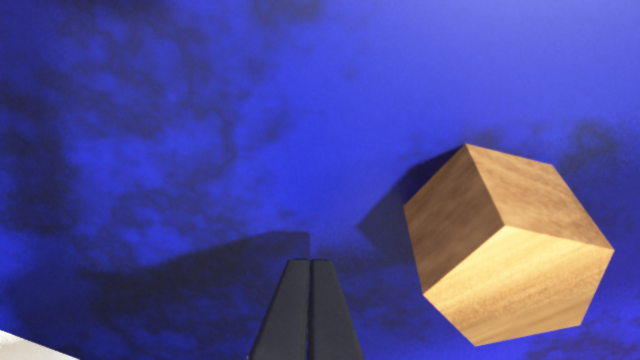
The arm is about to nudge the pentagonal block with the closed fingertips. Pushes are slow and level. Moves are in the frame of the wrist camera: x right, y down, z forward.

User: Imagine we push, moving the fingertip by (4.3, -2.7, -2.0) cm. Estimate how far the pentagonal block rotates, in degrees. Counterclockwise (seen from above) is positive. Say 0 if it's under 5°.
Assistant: -56
